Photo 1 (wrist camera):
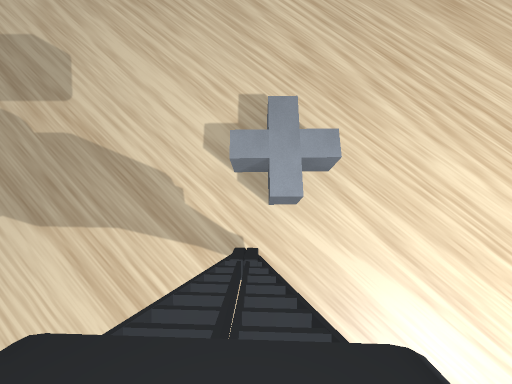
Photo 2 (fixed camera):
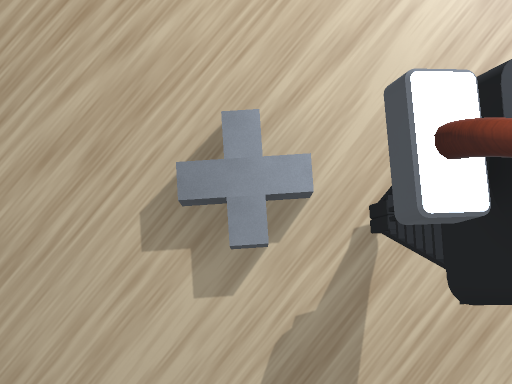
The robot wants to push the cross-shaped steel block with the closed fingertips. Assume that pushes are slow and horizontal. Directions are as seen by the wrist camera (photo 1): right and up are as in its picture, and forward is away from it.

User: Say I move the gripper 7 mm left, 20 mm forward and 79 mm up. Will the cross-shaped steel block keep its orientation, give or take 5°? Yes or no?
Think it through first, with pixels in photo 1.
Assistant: The push goes from (246, 256) to (238, 149).
In photo 1, it goes mostly up.
The center of mass is at (282, 151).
The push's line passes left of the center of mass.
Pushing up, left of the center of mass, turns it clockwise.
Answer: No

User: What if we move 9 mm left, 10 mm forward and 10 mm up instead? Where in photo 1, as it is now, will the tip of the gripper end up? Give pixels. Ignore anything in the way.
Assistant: (234, 238)
